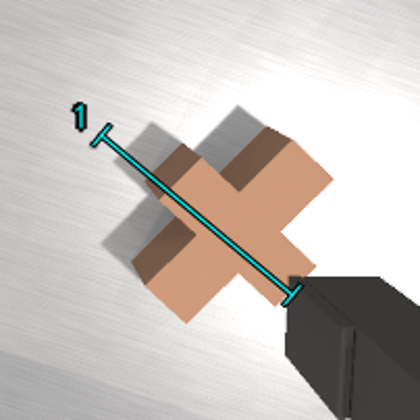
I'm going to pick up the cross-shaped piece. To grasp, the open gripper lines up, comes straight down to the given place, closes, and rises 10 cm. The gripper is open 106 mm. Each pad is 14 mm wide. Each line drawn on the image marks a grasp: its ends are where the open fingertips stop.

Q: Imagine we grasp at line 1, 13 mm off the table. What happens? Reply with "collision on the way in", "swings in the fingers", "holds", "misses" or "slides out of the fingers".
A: holds
